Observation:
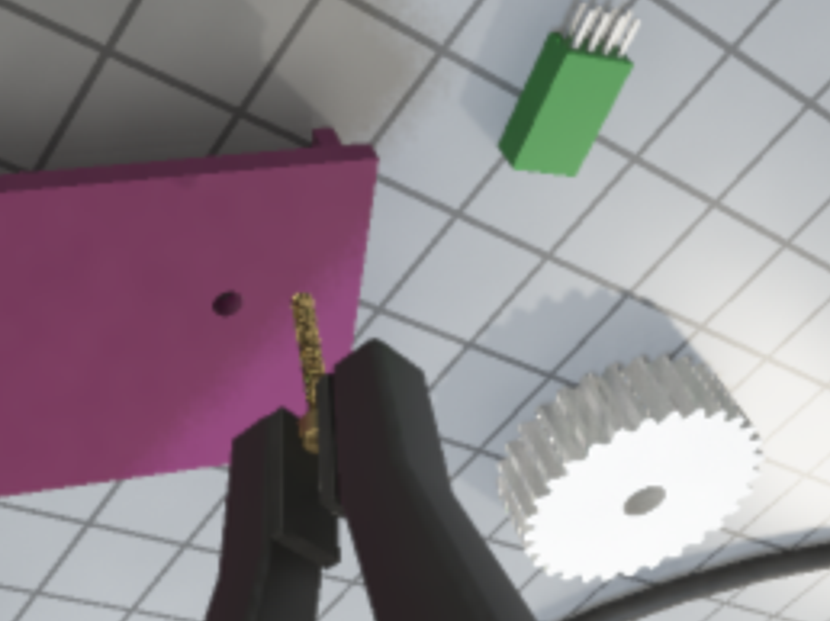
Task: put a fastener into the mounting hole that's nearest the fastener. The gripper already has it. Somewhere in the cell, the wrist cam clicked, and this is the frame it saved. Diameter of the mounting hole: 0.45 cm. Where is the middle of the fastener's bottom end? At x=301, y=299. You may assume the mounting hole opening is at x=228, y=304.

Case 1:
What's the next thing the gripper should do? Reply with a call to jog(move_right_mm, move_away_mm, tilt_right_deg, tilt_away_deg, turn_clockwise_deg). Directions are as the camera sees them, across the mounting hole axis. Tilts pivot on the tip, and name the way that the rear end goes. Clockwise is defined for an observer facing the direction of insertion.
jog(-9.6, 5.2, 10, -6, 0)
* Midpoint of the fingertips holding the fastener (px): x=325, y=409
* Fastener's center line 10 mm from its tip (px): x=311, y=358
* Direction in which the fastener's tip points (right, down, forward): [-0.11, -0.80, 0.59]
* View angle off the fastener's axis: 50 deg
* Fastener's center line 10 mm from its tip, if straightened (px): x=322, y=349
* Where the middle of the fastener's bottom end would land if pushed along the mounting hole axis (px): x=282, y=253
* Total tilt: 12 deg
